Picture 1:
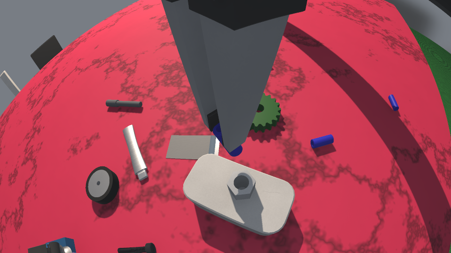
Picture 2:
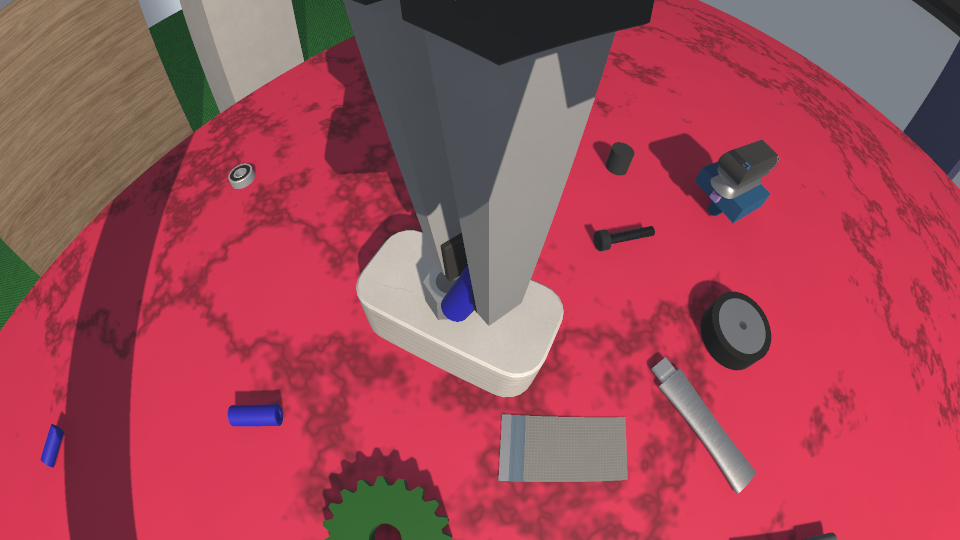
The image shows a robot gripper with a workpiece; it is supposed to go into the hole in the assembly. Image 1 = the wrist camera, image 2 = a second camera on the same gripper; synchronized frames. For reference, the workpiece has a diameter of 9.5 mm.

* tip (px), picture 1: [235, 150]
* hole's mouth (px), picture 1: [241, 182]
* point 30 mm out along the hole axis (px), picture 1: [239, 164]
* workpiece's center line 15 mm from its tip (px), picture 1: [226, 137]
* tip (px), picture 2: [455, 307]
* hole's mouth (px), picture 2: [449, 281]
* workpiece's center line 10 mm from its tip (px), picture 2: [466, 294]
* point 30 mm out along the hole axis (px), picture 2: [449, 228]
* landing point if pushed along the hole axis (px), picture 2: [455, 325]
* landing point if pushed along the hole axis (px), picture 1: [236, 159]
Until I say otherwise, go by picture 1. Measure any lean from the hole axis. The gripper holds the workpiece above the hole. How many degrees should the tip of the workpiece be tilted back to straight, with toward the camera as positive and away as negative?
-6°
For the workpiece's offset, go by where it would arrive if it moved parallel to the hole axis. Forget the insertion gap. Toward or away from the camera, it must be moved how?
Toward the camera
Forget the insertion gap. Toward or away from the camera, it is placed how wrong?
Too far away from the camera
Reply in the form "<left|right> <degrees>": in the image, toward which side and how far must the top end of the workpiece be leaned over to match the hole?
right 17
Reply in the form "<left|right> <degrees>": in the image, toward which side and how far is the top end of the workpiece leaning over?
left 17
